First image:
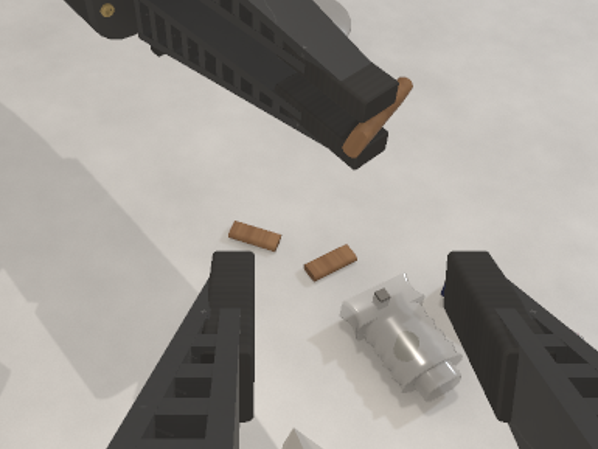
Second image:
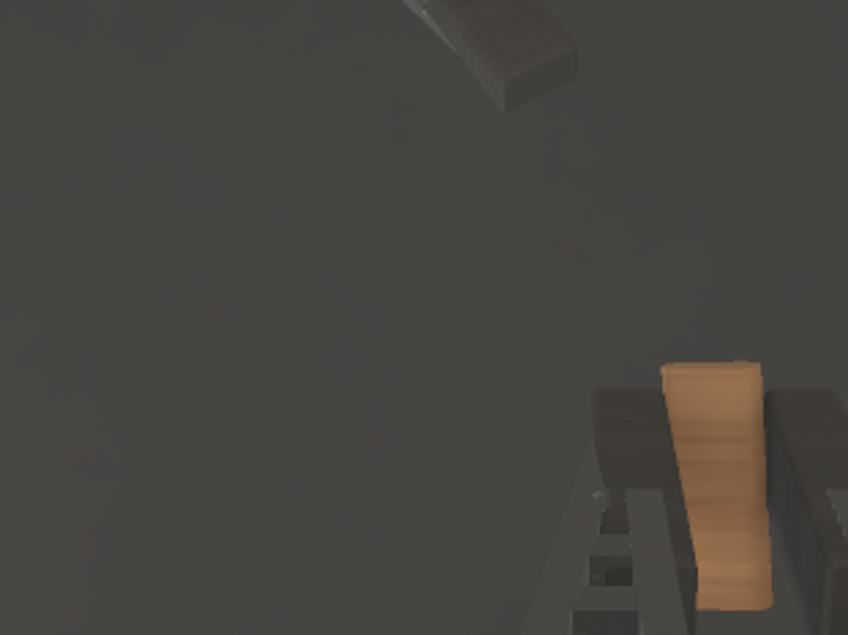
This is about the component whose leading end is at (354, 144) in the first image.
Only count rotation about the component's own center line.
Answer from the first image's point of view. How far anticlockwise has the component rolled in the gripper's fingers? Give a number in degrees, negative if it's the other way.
-16
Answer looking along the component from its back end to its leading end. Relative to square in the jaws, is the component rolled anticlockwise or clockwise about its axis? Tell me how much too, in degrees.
anticlockwise, 16°
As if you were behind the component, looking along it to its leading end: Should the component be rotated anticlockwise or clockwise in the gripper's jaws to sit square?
clockwise
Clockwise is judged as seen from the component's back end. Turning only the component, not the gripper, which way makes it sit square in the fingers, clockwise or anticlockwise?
clockwise
